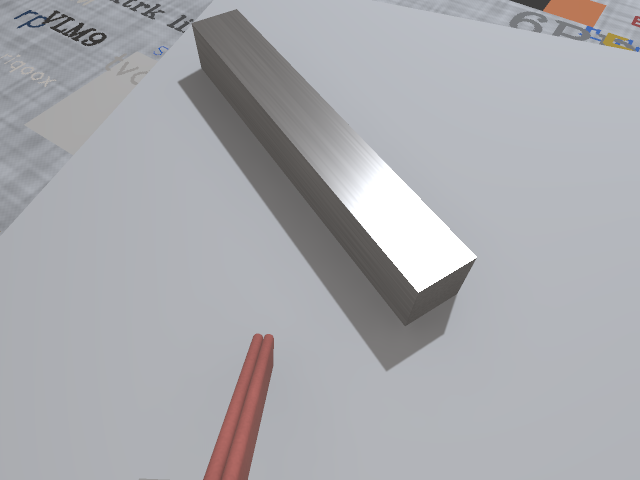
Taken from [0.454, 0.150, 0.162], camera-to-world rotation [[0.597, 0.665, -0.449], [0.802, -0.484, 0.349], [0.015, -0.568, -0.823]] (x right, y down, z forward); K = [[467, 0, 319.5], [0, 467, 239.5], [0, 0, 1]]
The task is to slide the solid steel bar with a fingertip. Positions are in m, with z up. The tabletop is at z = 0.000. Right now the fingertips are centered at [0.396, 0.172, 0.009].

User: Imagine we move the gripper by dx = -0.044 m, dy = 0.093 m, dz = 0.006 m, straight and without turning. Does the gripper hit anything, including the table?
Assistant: Yes

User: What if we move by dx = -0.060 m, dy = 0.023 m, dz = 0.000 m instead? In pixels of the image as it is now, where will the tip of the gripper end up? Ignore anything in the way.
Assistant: [231, 209]
